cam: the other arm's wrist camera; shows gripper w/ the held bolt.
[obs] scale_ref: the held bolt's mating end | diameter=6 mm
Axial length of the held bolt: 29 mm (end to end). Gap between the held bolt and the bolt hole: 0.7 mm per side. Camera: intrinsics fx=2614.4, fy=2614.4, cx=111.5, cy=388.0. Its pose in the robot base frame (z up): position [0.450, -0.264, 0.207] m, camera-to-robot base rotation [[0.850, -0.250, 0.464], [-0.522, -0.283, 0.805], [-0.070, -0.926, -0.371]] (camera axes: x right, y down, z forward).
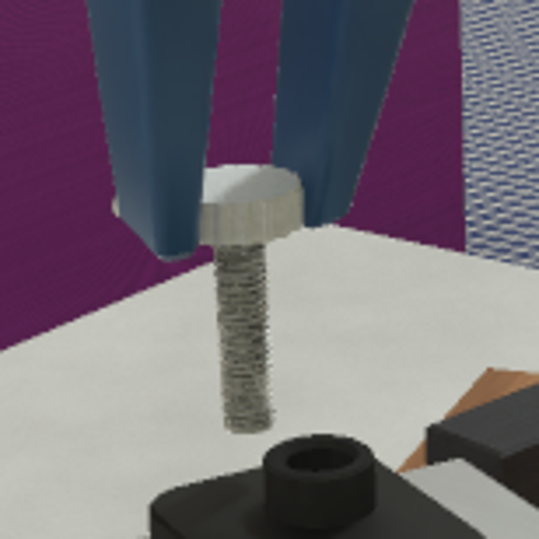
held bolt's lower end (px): (248, 424)
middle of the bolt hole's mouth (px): (318, 454)
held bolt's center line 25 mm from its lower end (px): (237, 215)
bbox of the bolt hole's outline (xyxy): [284, 441, 352, 468]
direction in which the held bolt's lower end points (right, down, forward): [0.07, 0.93, 0.37]
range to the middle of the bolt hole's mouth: 28.8 cm
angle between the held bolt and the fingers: 14°
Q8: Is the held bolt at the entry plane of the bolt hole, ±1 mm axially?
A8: yes
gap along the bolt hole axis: 0.1 mm
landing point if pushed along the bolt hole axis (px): (248, 426)
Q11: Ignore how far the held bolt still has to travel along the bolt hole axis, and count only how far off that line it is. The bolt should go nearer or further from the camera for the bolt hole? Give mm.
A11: Nearer, 9.1 mm.
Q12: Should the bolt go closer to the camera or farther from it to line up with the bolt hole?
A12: Closer
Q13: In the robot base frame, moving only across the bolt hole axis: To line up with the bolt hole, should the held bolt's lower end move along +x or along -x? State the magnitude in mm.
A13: +x, 1.2 mm
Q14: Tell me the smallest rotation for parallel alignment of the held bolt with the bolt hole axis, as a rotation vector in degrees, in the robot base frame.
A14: [0, 0, 0]
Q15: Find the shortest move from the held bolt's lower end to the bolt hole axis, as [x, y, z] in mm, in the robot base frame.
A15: [1.2, -11.8, 0.0]
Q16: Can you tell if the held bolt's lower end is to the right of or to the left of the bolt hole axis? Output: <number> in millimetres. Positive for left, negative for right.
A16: 7.6
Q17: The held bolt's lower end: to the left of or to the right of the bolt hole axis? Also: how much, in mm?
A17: left, 7.6 mm
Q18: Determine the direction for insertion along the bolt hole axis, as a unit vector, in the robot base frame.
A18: [0.00, 0.00, -1.00]
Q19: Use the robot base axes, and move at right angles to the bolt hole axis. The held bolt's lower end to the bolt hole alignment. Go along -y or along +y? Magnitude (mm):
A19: -y, 11.8 mm
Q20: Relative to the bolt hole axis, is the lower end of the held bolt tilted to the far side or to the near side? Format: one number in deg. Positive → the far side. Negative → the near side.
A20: 0
